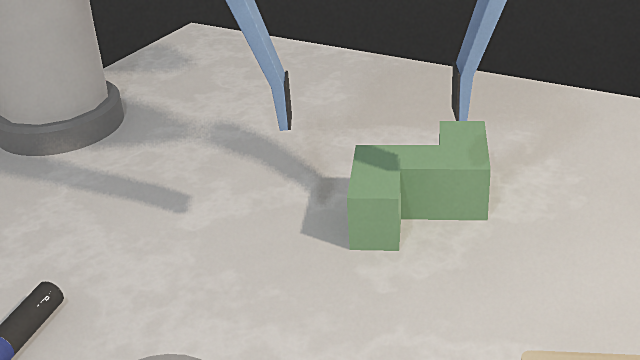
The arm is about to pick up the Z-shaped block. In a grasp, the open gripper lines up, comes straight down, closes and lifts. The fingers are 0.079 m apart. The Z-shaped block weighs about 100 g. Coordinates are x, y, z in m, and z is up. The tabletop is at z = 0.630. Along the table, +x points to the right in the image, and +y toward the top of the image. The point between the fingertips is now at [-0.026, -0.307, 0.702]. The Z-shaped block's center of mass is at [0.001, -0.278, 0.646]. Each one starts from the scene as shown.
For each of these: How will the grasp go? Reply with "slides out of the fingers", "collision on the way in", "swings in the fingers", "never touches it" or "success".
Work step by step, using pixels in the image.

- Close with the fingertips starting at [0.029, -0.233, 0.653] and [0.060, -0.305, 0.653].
Open fingertips: [458, 129] and [539, 191]
Their height above the table: 0.023 m
Way in: clear.
The fingers overlap it by 0.009 m from their tips.
They meet a corner or a slope.
That's too steep for friction to hold.
Answer: slides out of the fingers

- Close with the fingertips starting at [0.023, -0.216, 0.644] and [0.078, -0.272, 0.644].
Open fingertips: [444, 130] and [556, 172]
Their height above the table: 0.014 m
Way in: clear.
The fingers overlap it by 0.019 m from their tips.
They meet a corner or a slope.
That's too steep for friction to hold.
Answer: slides out of the fingers

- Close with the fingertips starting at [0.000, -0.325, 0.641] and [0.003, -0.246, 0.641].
Open fingertips: [427, 238] and [417, 159]
Their height above the table: 0.011 m
Way in: clear.
The fingers overlap it by 0.021 m from their tips.
Width at the pads: 0.026 m
Once gripped, the pads press on it head-on.
Weight: about 100 g
Center of mass: [420, 182], 0.001 m horizontally from the middle of where it's gripped
The pads can hold that.
Answer: success

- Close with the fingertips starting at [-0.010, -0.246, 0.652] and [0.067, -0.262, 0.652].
Open fingertips: [394, 146] and [533, 152]
Their height above the table: 0.022 m
Way in: clear.
The fingers overlap it by 0.011 m from their tips.
Width at the pads: 0.027 m
Once gripped, the pads press on it head-on.
Weight: about 100 g
Center of mass: [420, 182], 0.036 m horizontally from the middle of where it's gripped
The pads can hold that.
Answer: success

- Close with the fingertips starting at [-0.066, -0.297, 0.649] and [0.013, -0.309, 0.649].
Open fingertips: [299, 203] and [448, 207]
Their height above the table: 0.019 m
Way in: clear.
The fingers overlap it by 0.014 m from their tips.
Width at the pads: 0.025 m
Once gripped, the pads press on it head-on.
Weight: about 100 g
Center of mass: [420, 182], 0.037 m horizontally from the middle of where it's gripped
The pads can hold that.
Answer: success

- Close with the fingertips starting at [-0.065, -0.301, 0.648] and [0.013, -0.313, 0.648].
Open fingertips: [300, 209] and [450, 213]
Their height above the table: 0.018 m
Way in: clear.
The fingers overlap it by 0.015 m from their tips.
Width at the pads: 0.025 m
Once gripped, the pads press on it head-on.
Weight: about 100 g
Center of mass: [420, 182], 0.039 m horizontally from the middle of where it's gripped
The pads can hold that.
Answer: success
